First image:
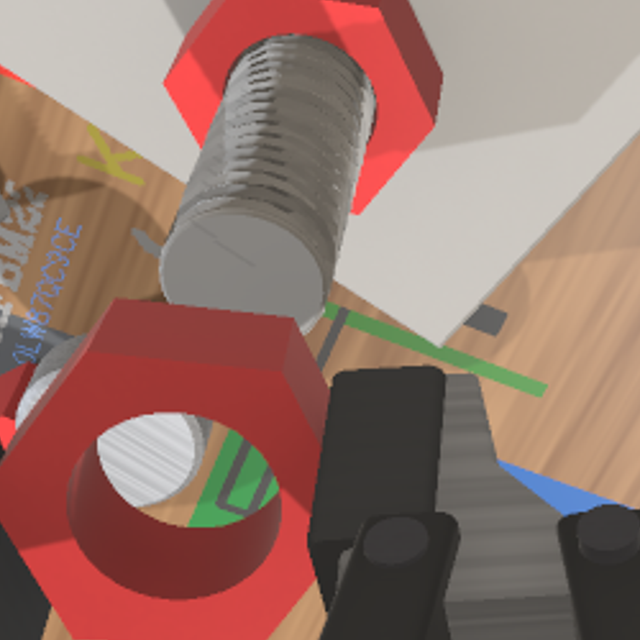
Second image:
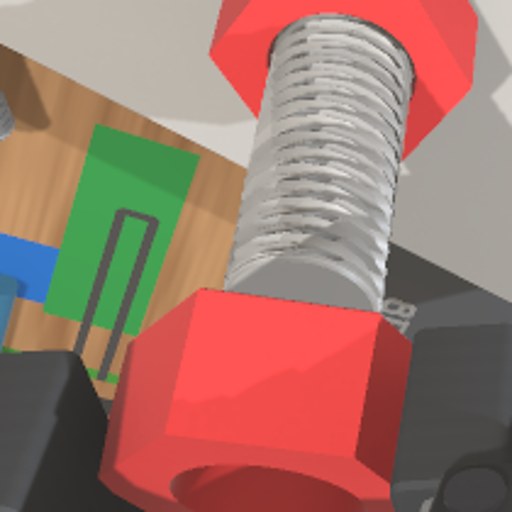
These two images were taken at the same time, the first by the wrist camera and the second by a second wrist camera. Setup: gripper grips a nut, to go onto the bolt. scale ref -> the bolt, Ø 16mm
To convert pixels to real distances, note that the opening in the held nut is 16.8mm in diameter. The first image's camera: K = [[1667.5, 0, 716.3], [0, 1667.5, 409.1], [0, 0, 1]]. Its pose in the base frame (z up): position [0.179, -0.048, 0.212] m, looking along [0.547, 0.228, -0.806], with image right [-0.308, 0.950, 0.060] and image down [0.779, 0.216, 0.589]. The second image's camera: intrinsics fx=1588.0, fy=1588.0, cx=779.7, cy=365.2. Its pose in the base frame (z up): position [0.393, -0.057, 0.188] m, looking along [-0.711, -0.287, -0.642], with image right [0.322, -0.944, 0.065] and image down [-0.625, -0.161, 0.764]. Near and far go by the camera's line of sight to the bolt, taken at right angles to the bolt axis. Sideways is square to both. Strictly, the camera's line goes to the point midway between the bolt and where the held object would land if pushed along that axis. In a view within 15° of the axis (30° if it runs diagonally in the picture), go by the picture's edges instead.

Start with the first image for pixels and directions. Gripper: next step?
Swing the nut's back end 15° away from the viewer, pivoting on its leading end. Move the nut 8.6 mm toward the viewer. Then guide it straight on.
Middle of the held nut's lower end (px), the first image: (196, 442)
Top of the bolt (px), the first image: (243, 283)
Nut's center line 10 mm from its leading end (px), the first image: (181, 489)
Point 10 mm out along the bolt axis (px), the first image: (224, 343)
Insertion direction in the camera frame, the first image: [-0.06, -0.59, 0.81]
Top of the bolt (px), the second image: (300, 311)
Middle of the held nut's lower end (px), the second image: (297, 363)
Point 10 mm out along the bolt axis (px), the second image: (287, 388)
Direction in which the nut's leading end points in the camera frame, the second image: [0.04, -0.89, 0.45]
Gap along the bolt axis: 13.7 mm
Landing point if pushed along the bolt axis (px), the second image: (316, 255)
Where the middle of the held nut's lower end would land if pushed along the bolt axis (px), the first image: (223, 355)
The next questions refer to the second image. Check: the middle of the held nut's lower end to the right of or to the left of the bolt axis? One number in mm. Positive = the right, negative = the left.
0.6
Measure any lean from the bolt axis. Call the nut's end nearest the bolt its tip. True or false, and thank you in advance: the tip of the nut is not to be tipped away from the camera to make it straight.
False
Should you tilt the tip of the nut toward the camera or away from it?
away
